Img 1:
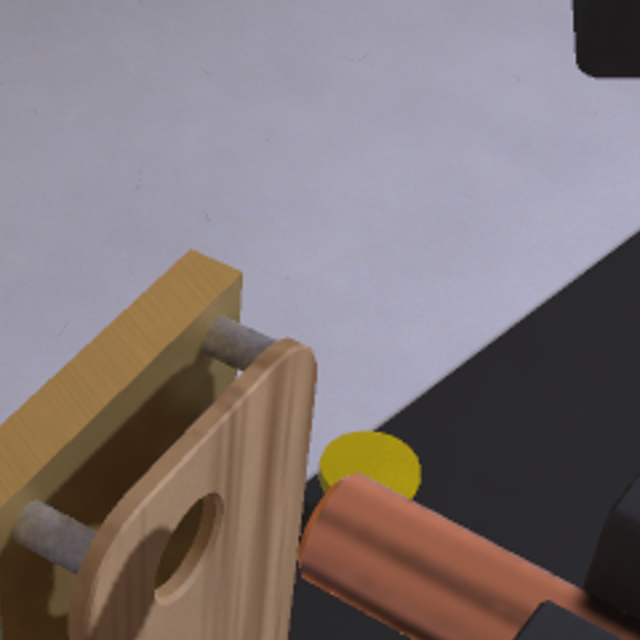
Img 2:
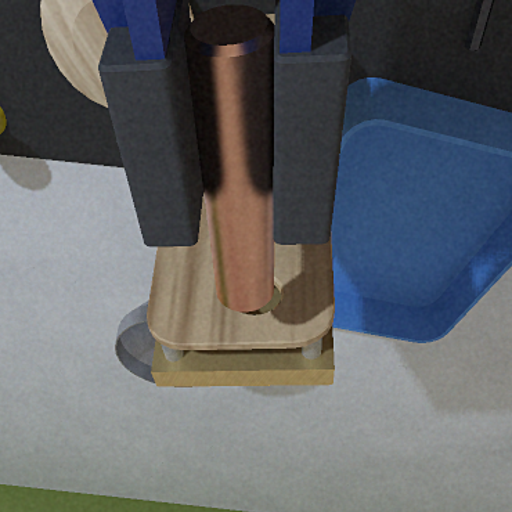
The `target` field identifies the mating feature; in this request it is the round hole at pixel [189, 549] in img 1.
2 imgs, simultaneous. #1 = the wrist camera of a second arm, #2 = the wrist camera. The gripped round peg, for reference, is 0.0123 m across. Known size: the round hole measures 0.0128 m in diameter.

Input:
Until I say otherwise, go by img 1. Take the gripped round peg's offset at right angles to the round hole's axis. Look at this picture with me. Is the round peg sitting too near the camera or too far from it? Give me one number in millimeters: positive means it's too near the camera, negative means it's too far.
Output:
+10 mm

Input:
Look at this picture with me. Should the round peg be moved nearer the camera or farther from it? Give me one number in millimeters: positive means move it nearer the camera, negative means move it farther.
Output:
-10 mm

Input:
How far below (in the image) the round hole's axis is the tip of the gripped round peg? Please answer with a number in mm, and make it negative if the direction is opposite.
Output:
-9

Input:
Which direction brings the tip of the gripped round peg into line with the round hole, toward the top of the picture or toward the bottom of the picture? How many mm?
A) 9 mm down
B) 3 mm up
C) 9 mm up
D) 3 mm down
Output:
A

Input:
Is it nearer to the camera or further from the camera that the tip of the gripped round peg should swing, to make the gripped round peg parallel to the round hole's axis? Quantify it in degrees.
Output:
Nearer, 1°
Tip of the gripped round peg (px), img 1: [325, 522]
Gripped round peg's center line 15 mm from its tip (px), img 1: [451, 590]
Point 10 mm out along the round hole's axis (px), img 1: [264, 588]
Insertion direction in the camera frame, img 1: [-0.84, -0.44, 0.31]
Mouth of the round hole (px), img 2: [255, 293]
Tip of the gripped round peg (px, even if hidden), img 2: [245, 292]
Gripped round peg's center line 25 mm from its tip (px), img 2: [239, 194]
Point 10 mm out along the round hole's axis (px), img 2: [253, 264]
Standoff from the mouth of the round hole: 16 mm
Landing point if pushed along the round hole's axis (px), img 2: [250, 337]
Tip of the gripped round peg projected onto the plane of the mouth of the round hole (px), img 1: [197, 458]
